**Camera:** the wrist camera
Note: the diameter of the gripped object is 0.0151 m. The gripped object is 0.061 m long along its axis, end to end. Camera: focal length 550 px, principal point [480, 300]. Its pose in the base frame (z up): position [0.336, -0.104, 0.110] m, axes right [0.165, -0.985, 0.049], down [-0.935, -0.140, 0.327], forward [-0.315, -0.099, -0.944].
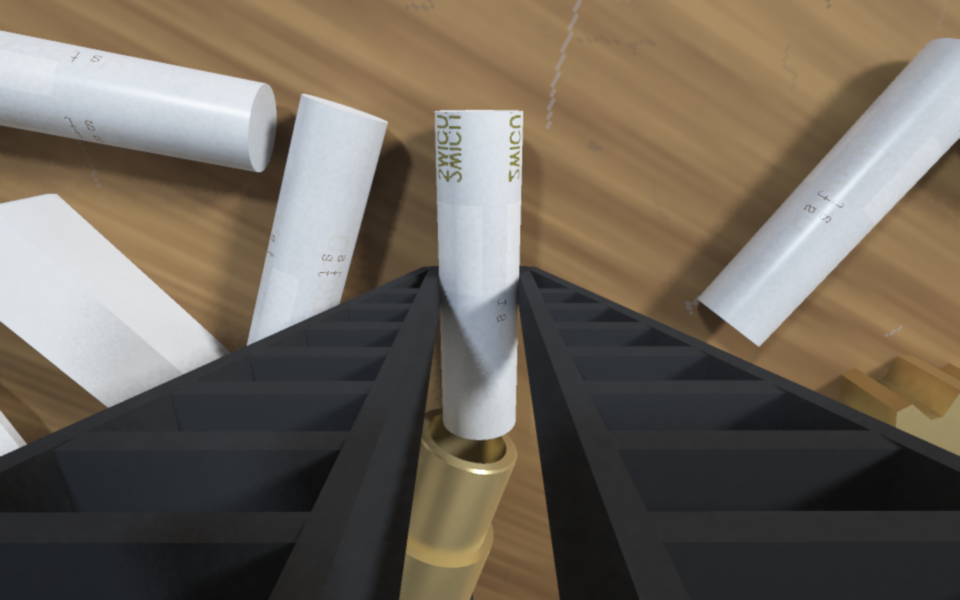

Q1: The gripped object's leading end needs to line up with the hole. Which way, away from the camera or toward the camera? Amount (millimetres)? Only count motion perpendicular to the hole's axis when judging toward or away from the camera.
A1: toward, 4.2 mm
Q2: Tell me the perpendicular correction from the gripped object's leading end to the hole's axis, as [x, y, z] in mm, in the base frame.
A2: [0.3, 1.8, 3.8]
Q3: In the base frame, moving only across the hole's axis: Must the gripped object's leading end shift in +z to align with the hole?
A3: yes
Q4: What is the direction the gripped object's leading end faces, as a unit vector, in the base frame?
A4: [-0.99, -0.17, -0.02]
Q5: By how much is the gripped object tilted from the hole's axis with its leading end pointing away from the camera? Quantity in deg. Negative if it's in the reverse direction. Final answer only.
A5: 5
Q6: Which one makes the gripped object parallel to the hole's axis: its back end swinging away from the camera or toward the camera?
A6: away
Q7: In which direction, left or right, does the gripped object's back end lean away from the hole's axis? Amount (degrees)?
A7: left, 18°
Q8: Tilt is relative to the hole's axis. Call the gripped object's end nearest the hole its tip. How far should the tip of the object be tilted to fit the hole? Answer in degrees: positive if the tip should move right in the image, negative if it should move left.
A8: -18°
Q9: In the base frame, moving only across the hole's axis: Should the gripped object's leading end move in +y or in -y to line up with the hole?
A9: +y
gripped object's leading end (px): [479, 418]
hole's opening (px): [467, 437]
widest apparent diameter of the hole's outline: 82 px
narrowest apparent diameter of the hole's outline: 43 px
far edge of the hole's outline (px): [474, 418]
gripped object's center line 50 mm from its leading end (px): [478, 175]
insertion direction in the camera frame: [-0.31, 0.90, 0.30]
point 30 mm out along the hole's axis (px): [516, 303]
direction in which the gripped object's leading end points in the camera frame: [0.00, 0.94, 0.34]
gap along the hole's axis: 2.5 mm
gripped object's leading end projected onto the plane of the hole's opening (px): [475, 428]
